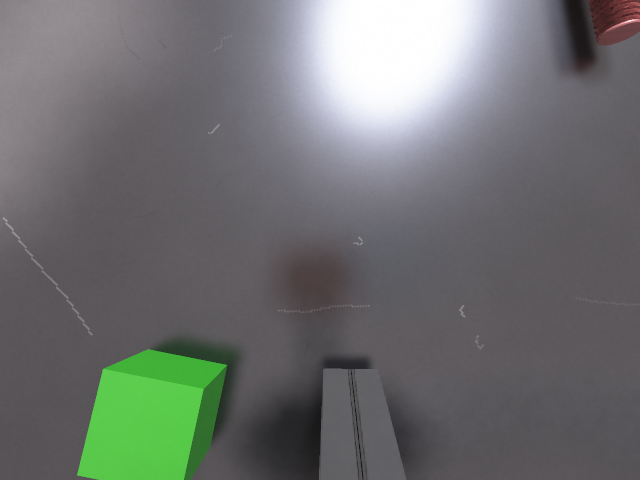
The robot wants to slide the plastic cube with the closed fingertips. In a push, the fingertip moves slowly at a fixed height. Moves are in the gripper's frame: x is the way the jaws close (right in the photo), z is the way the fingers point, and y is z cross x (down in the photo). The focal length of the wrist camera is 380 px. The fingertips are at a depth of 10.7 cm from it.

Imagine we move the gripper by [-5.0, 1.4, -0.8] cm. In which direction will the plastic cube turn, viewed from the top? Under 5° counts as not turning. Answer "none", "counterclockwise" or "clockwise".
clockwise

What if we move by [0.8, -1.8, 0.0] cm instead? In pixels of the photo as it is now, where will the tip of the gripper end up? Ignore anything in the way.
[384, 338]

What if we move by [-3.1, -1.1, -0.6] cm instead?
[231, 373]
